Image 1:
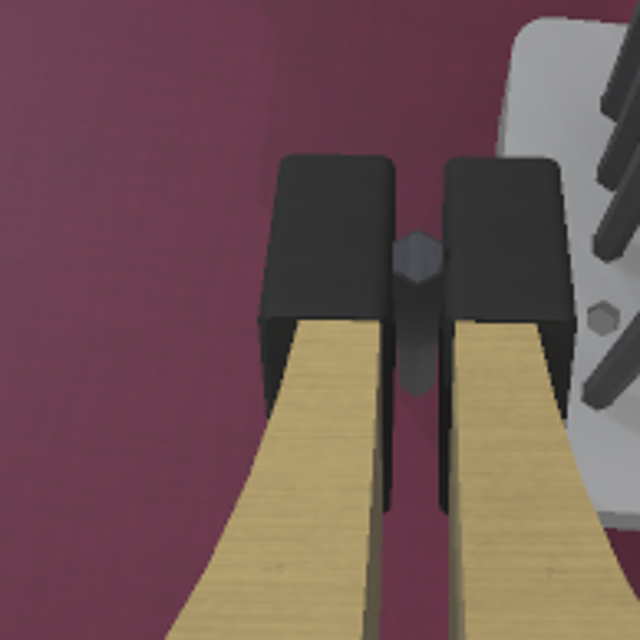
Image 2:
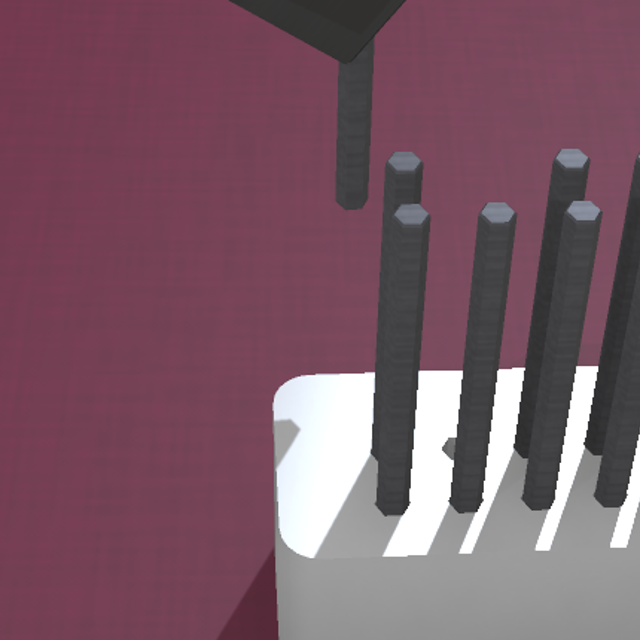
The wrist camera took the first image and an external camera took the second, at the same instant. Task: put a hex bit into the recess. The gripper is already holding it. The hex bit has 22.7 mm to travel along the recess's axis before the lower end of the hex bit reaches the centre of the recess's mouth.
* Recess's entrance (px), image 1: [603, 318]
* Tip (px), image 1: [416, 377]
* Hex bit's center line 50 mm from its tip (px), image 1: [418, 263]
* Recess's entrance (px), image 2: [458, 448]
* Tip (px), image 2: [351, 201]
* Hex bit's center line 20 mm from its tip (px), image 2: [355, 70]
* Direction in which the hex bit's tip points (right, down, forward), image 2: [-0.06, 0.67, 0.74]
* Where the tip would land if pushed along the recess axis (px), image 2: [347, 330]
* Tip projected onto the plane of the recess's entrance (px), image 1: [416, 407]
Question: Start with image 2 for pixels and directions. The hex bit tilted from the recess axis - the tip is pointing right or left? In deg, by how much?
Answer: 0 degrees
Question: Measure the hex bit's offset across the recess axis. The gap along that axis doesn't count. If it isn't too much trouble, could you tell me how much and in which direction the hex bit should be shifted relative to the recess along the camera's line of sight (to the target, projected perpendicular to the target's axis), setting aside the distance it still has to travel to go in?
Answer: 19.3 mm toward the camera
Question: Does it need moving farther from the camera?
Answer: No.
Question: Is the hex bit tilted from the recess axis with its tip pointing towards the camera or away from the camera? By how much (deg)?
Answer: 0 degrees
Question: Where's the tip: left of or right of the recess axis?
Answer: Left
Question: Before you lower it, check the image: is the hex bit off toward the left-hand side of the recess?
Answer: Yes
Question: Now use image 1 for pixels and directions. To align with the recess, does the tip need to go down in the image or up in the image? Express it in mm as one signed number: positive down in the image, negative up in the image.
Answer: -10.7
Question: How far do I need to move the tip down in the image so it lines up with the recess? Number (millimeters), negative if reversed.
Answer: -10.7
